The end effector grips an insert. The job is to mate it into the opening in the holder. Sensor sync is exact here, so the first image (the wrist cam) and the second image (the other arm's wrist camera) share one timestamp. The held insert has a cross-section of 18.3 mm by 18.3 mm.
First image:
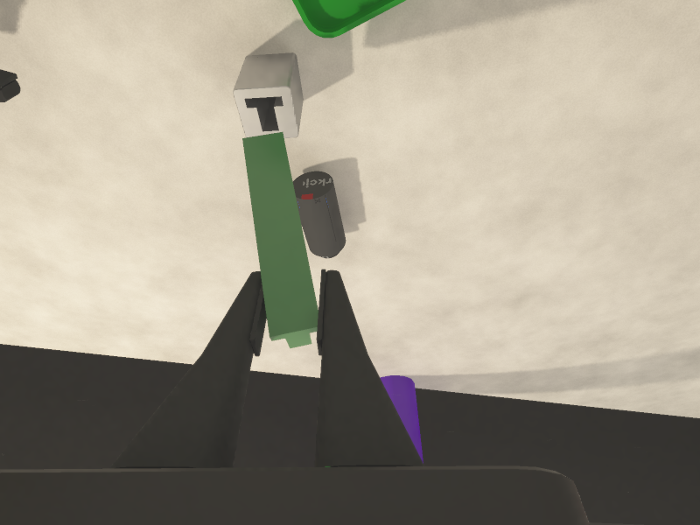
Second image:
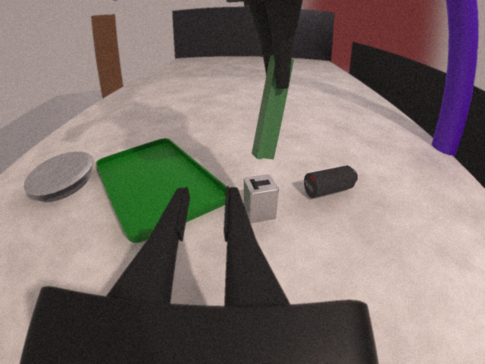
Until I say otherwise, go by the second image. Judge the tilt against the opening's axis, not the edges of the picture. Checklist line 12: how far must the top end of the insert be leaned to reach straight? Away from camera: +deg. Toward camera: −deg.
-16°

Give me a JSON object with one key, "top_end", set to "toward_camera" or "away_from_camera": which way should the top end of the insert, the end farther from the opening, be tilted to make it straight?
{"top_end": "toward_camera"}

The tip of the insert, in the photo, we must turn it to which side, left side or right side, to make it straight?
right

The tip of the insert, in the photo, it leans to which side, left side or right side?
left

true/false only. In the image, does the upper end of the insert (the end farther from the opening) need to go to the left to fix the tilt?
true

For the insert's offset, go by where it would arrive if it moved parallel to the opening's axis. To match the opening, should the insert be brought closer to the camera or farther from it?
Closer

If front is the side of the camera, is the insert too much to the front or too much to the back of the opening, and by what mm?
Too much to the back, 3.3 mm.

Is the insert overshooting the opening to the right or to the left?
right
